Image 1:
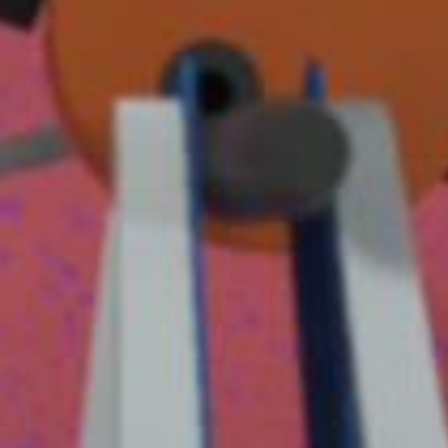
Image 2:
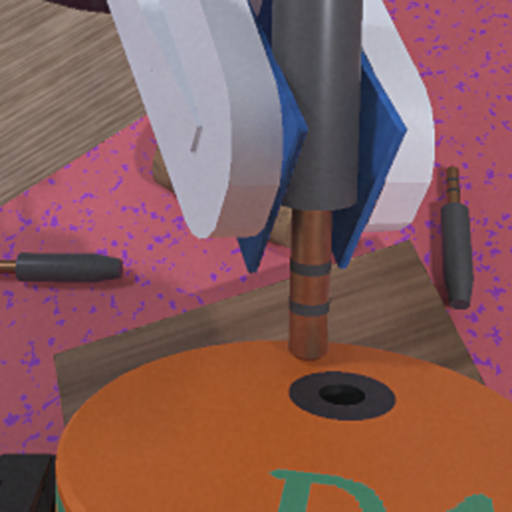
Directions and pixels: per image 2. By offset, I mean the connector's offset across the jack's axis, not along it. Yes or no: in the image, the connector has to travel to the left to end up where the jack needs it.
No

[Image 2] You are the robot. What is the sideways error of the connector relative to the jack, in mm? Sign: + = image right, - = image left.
-2.9 mm

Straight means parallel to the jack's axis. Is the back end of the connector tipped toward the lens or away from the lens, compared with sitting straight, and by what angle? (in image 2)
Toward the lens, 2°

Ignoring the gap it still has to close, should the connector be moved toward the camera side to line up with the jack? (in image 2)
Yes

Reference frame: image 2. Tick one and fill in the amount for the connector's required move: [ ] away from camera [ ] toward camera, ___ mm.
Toward camera, 6.4 mm
